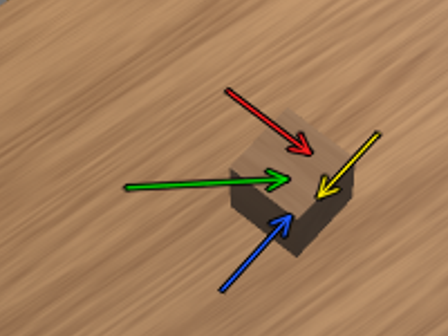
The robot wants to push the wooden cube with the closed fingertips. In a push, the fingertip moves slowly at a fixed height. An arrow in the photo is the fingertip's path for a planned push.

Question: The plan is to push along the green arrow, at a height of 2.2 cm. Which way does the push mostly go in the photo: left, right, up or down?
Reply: right

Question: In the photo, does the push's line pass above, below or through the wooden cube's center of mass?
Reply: Through it

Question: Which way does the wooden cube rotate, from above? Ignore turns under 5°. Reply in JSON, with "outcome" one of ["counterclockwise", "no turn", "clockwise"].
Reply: {"outcome": "no turn"}
